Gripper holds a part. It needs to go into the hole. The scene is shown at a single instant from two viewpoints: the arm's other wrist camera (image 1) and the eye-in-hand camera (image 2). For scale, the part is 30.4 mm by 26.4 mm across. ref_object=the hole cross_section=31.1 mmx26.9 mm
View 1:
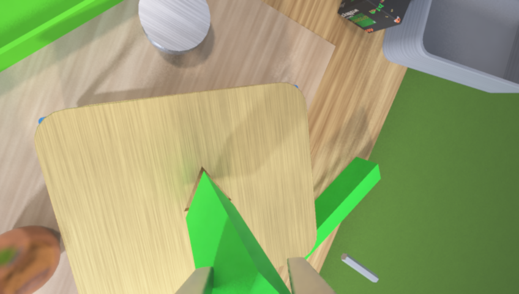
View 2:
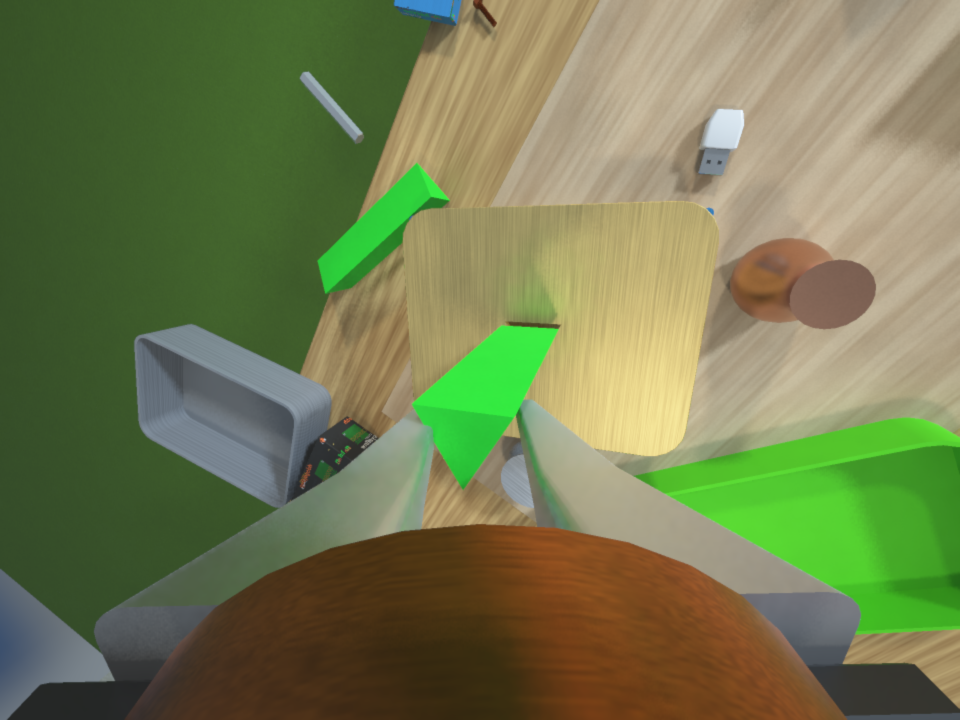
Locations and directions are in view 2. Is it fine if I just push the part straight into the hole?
Yes. It's lined up and straight, so slide it straight in.
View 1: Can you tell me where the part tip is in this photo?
[208, 198]
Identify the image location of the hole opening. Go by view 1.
[206, 192]
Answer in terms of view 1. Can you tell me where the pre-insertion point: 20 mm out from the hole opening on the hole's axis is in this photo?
[211, 204]
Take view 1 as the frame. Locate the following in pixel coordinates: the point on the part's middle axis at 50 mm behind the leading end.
[225, 236]
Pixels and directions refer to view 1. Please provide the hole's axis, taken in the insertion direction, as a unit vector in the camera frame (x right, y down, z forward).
[-0.31, -0.18, 0.93]
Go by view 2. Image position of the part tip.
[529, 343]
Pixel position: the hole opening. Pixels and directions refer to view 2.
[532, 338]
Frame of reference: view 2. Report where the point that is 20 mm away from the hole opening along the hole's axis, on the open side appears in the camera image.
[525, 348]
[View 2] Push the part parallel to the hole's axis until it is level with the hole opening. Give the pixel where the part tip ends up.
[532, 338]
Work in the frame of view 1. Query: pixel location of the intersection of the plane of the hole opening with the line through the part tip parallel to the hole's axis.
[206, 193]
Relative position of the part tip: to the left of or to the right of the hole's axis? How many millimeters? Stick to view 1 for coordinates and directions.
left, 0.2 mm
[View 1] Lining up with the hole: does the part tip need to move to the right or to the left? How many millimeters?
right, 0.2 mm
